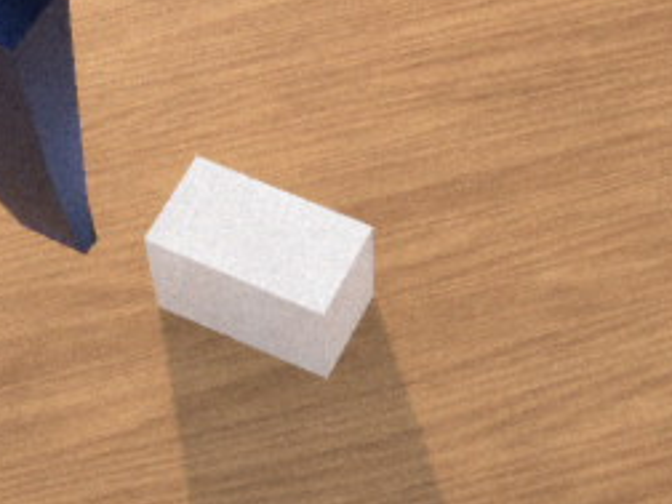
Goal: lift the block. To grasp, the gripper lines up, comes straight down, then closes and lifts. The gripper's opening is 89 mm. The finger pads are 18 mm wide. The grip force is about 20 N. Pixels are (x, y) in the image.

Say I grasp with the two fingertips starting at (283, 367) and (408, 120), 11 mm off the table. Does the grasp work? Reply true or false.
true
